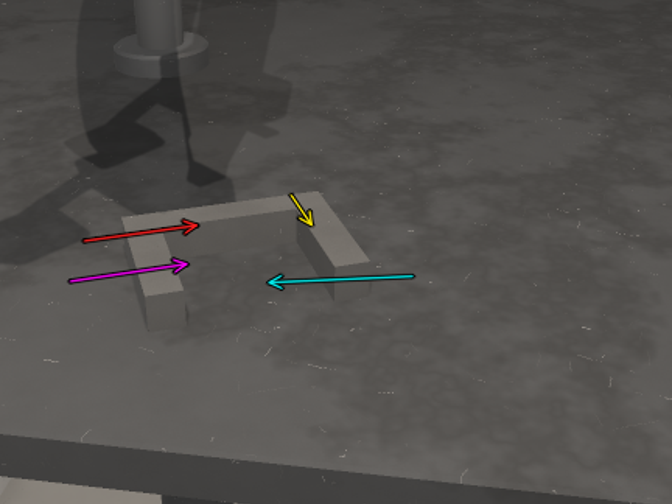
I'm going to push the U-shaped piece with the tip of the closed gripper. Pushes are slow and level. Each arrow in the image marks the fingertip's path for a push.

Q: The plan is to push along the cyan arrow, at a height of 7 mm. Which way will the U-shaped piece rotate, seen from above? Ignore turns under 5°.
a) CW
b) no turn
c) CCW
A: a
